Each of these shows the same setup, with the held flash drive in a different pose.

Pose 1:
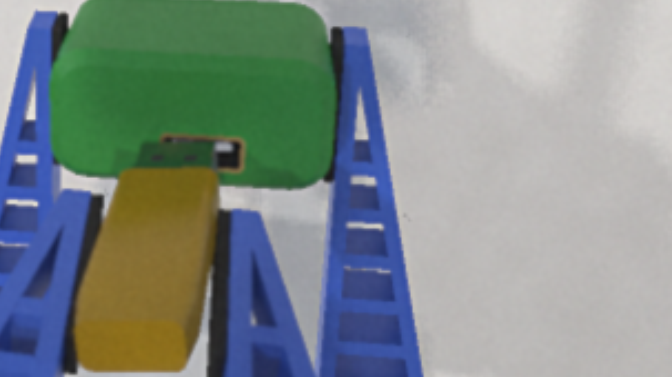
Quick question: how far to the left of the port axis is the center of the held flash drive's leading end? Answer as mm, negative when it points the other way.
3.5
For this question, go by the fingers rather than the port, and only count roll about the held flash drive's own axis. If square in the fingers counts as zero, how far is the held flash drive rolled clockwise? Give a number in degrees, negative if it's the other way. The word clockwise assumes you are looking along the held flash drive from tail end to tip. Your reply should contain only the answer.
-11
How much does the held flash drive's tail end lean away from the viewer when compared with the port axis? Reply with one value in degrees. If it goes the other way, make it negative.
0
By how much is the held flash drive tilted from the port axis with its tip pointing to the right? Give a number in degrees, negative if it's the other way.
3
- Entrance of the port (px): (201, 153)
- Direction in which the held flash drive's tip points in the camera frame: [0.15, -0.30, 0.94]
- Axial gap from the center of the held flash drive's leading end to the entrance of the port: 1.2 mm

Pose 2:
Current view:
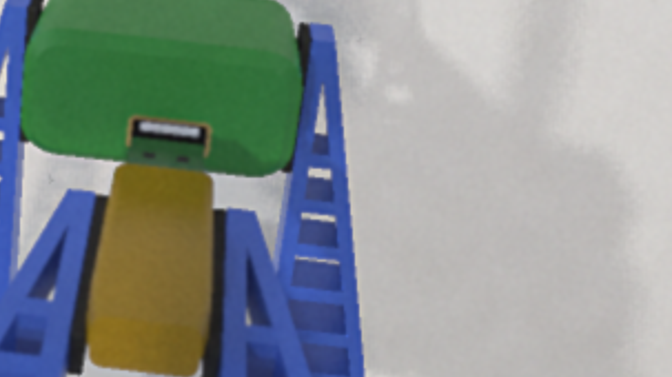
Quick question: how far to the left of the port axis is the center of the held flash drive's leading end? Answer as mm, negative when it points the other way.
0.1
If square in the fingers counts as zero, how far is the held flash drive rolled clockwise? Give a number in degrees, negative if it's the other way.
0
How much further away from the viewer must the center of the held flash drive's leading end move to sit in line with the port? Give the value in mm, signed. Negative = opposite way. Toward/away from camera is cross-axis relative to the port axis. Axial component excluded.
0.1
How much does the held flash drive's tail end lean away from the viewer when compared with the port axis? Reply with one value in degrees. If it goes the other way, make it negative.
0
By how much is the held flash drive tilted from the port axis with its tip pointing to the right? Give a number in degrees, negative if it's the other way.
0
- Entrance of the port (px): (168, 136)
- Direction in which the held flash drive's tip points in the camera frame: [0.07, -0.30, 0.95]
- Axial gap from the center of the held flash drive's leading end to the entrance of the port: 6.1 mm

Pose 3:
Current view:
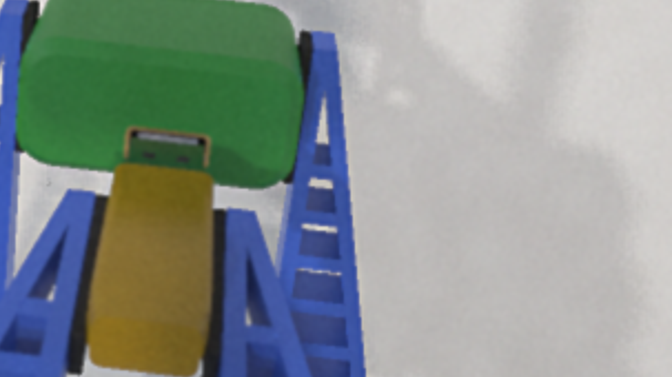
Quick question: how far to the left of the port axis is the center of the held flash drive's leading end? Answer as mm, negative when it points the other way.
0.0
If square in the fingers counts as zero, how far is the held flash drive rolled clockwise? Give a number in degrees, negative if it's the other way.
0
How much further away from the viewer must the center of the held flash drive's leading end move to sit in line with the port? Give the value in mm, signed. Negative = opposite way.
0.0
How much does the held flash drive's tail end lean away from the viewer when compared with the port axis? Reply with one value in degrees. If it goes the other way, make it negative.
0
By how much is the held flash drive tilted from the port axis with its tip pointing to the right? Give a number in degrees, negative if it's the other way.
0
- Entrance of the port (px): (167, 147)
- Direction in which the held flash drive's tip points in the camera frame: [0.07, -0.30, 0.95]
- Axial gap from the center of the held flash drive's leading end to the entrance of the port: 1.8 mm

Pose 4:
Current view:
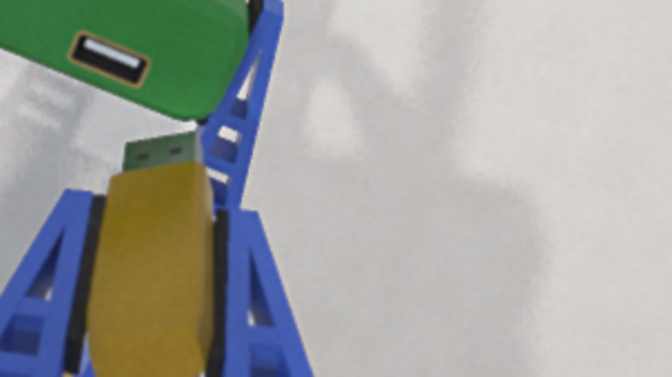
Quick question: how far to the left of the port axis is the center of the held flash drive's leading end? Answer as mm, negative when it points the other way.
-11.4
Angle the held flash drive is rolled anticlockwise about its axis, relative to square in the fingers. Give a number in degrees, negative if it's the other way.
18
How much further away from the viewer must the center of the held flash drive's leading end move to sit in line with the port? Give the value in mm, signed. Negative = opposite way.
-6.7
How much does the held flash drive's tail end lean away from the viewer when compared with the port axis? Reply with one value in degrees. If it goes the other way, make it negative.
2
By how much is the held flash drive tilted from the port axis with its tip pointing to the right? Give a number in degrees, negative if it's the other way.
-1
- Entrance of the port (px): (109, 59)
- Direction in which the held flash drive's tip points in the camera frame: [0.06, -0.35, 0.93]
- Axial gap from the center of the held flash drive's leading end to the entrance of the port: 15.1 mm

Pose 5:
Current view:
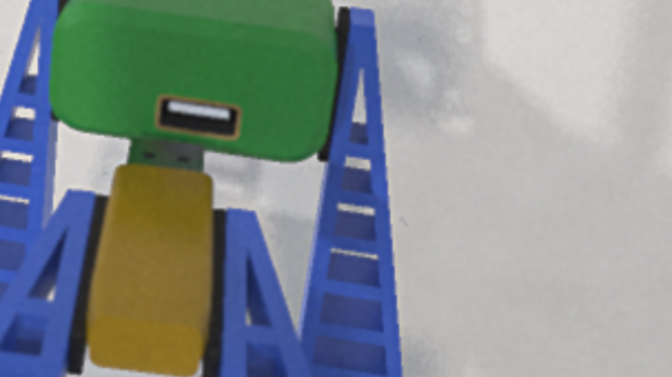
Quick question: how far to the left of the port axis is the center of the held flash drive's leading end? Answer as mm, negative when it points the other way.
3.5
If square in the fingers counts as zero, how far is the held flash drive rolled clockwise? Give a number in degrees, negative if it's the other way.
0
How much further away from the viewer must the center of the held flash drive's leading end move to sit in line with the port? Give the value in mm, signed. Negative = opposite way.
-5.9
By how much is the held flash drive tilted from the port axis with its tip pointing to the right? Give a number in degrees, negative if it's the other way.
-4
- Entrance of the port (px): (198, 117)
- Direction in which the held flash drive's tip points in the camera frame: [0.07, -0.30, 0.95]
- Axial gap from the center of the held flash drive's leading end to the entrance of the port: 3.4 mm

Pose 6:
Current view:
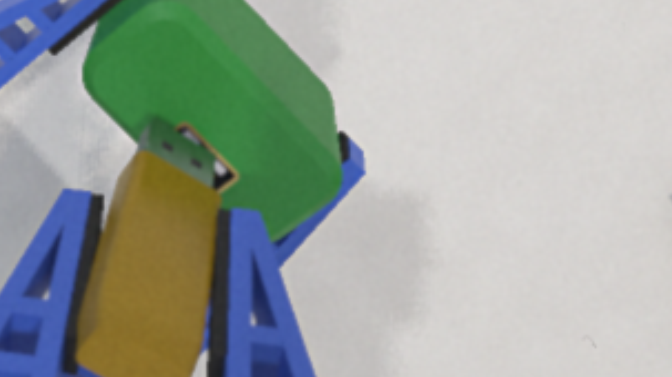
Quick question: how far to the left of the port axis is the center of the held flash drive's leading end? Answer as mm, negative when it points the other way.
3.7
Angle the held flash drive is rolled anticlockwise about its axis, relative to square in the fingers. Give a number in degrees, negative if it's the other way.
-26
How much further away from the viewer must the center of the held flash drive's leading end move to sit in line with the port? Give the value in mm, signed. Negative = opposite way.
4.1
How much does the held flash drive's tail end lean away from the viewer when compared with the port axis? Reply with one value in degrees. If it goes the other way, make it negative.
3
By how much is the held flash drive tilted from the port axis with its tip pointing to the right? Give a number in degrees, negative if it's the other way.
2
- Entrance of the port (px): (199, 159)
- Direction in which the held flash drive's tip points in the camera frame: [0.14, -0.39, 0.91]
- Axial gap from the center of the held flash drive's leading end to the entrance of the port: 3.6 mm

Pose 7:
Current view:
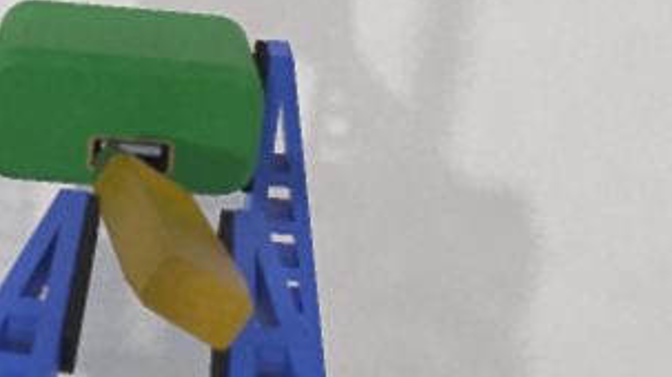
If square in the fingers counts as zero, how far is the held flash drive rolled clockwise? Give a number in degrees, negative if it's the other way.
29
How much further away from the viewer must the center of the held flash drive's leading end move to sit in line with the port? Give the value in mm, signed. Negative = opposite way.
-1.5
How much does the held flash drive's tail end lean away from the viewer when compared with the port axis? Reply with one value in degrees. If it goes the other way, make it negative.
-7
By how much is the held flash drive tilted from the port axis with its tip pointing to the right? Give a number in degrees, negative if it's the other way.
-9
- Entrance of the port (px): (130, 156)
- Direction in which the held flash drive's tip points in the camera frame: [-0.17, -0.14, 0.98]
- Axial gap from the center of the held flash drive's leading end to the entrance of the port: 1.8 mm

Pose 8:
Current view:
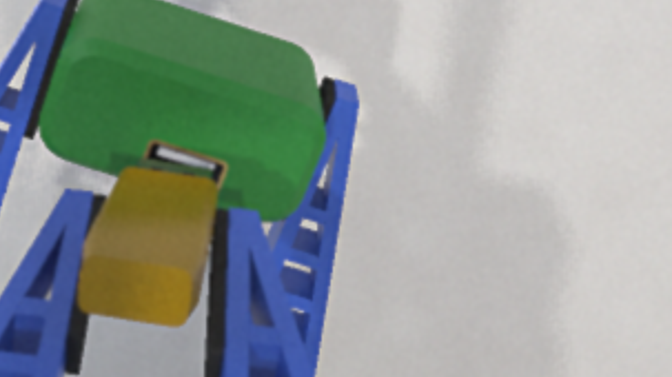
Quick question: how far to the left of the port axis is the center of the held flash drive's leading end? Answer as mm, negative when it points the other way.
1.5
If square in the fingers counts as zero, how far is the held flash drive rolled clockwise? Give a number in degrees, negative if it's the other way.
0
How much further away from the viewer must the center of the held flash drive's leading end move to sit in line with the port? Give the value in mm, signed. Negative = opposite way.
0.5
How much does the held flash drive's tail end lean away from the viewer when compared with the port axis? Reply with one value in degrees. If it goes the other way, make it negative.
-13
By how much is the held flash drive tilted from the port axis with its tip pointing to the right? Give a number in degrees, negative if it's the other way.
4
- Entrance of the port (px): (184, 166)
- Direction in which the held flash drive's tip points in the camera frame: [0.12, -0.08, 0.99]
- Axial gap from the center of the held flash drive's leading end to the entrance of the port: 4.5 mm
